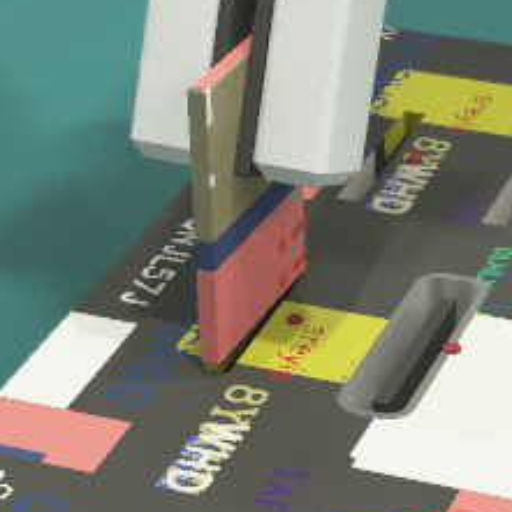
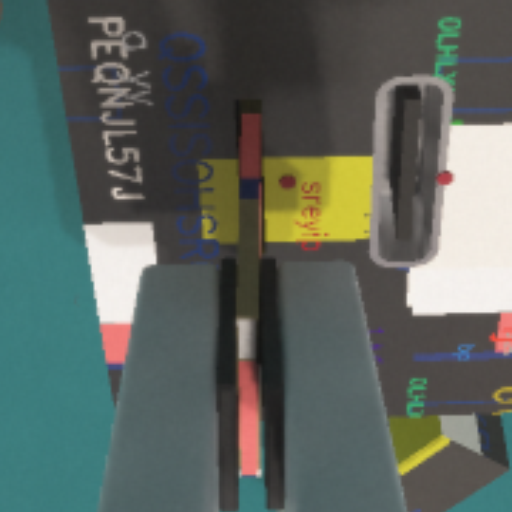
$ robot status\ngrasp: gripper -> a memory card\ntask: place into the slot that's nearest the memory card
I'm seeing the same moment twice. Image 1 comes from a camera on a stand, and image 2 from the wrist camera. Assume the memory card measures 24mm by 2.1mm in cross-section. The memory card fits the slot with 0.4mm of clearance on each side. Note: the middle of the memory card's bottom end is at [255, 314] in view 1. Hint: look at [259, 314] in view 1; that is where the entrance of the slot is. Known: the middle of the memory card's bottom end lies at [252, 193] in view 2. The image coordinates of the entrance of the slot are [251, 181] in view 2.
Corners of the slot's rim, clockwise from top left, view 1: [288, 259], [312, 263], [228, 373], [202, 368]
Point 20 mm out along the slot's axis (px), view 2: [251, 309]

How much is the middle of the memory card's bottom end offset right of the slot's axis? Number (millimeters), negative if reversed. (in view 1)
-0.5

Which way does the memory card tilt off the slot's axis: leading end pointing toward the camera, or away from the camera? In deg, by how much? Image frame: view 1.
2.9° toward

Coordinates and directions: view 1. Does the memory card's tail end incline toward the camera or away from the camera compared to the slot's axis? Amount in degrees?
2.9° away
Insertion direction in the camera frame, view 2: [-0.05, -0.69, 0.72]
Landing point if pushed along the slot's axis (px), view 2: [252, 189]
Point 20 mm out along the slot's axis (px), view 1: [251, 156]
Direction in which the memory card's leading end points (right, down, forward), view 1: [0.00, 0.86, 0.51]
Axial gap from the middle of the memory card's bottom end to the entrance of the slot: 0.7 mm
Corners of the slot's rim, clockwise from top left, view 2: [234, 99], [261, 99], [266, 254], [242, 255]
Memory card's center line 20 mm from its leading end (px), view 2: [250, 316]
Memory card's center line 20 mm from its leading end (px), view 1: [248, 151]
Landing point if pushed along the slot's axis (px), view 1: [255, 320]
